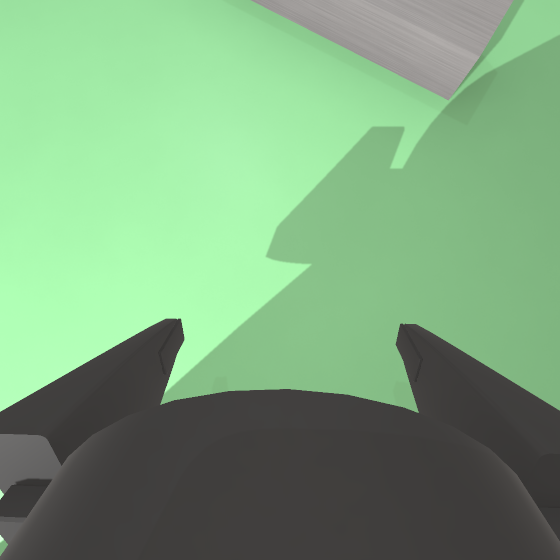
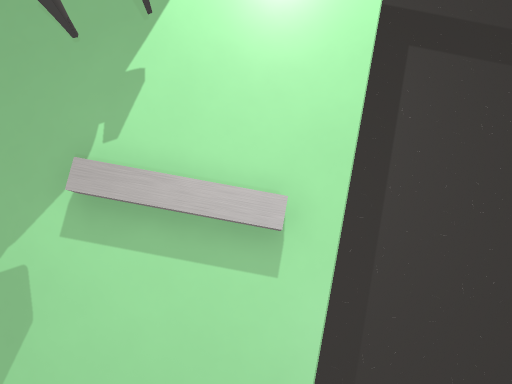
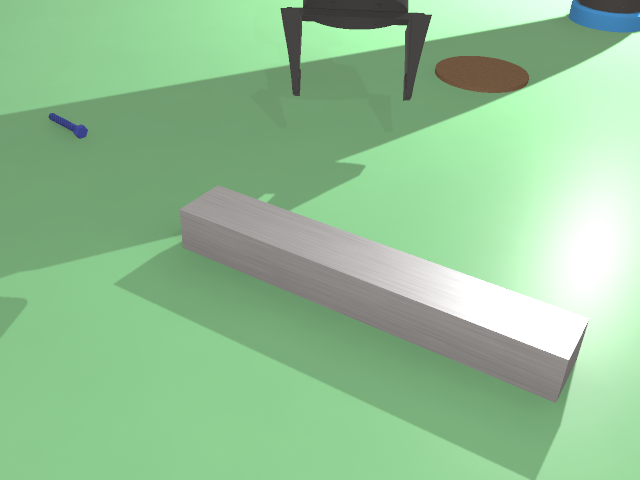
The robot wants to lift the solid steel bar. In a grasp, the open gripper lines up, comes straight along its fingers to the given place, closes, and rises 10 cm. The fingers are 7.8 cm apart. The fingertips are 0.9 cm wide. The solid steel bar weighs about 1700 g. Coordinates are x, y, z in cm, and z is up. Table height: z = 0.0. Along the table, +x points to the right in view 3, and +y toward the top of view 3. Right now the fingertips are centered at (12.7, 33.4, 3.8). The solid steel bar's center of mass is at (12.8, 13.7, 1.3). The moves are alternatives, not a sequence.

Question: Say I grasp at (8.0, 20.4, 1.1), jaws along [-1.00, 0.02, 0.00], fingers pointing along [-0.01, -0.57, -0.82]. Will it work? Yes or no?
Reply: No

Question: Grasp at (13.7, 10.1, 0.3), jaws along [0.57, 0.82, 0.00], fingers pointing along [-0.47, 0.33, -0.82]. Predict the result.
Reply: A finger hits the solid steel bar on the way in.
